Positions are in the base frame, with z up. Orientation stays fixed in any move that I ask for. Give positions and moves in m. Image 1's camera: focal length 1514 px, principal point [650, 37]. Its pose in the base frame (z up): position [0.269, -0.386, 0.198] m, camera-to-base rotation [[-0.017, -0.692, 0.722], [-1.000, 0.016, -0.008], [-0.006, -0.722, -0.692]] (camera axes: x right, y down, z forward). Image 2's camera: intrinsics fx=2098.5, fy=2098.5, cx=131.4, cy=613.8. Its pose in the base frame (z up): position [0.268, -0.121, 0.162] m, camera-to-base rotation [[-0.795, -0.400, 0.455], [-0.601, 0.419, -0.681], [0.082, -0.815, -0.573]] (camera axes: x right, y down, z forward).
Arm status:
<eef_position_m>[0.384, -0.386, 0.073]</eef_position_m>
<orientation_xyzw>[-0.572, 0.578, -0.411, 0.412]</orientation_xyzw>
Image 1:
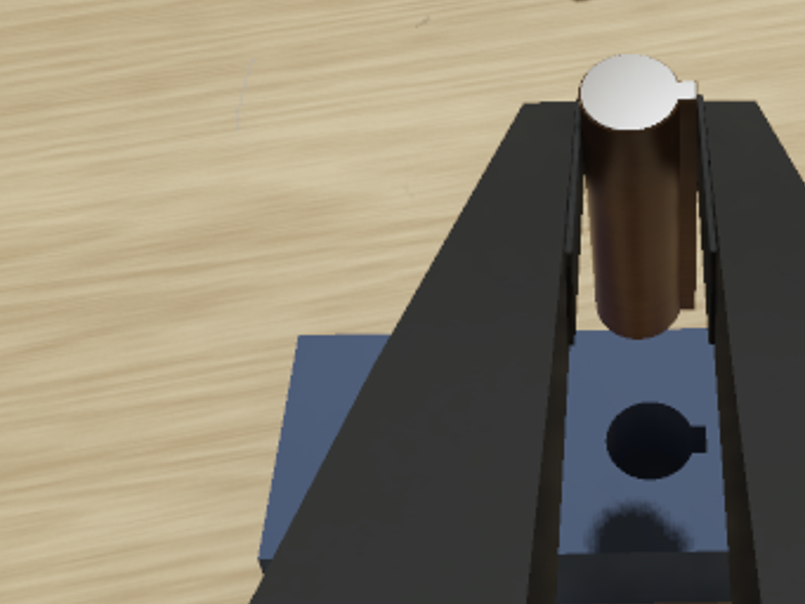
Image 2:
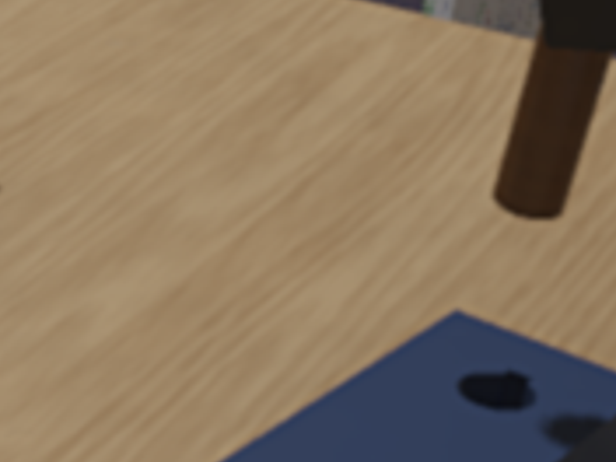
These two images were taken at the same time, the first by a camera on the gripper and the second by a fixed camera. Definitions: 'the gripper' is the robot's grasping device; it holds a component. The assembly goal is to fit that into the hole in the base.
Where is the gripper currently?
[0.384, -0.386, 0.073]
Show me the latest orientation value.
[-0.572, 0.578, -0.411, 0.412]
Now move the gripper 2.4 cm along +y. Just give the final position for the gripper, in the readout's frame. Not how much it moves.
[0.384, -0.362, 0.073]
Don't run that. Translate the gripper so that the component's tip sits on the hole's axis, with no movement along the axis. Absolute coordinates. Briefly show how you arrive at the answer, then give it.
Now at [0.384, -0.386, 0.073]
Move by [-0.001, -0.001, 0.000]
x: 0.384 - 0.001 = 0.383
y: -0.386 - 0.001 = -0.387
z: 0.073 + 0.000 = 0.073
Answer: [0.383, -0.387, 0.073]
